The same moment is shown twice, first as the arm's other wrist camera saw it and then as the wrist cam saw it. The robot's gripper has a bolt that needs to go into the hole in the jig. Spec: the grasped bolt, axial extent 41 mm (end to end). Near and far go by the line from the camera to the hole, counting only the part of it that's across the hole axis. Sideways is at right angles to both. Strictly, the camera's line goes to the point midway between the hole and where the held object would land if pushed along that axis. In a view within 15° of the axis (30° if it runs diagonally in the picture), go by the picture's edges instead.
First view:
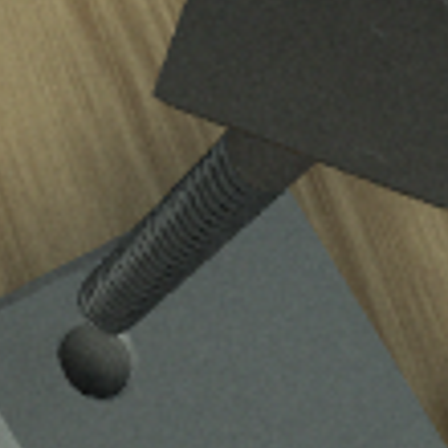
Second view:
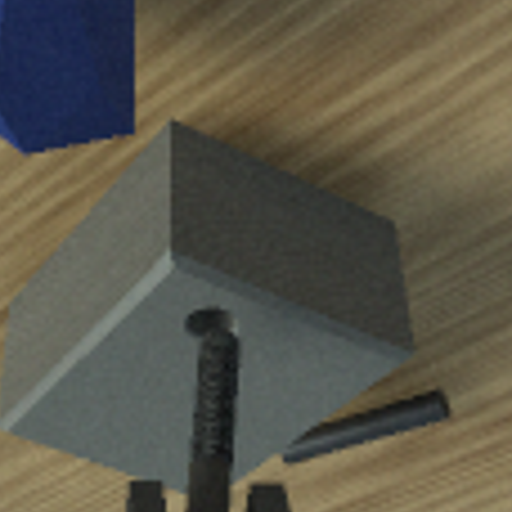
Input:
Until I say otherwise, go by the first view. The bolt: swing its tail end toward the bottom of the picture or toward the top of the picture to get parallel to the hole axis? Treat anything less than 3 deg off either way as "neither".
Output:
neither

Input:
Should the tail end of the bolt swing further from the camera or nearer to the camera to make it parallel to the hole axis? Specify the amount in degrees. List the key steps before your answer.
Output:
If it were straight, the bolt would be seen about 43° from end-on
It's seen about 38° from end-on
Its tail end leans 43 - 38 = 5° nearer to the camera, so its tip points further from the camera
Final answer: 5 deg further
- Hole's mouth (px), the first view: (98, 358)
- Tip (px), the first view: (107, 304)
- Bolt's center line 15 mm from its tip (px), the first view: (207, 208)
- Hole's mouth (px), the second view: (211, 325)
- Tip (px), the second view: (220, 341)
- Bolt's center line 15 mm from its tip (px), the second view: (213, 427)
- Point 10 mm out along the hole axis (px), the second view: (212, 379)
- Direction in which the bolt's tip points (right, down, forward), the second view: [0.15, -0.75, 0.64]
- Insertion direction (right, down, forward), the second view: [0.07, -0.76, 0.65]
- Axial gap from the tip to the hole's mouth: 4.9 mm
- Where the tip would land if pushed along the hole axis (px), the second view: (219, 314)
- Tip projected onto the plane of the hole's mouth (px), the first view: (78, 333)
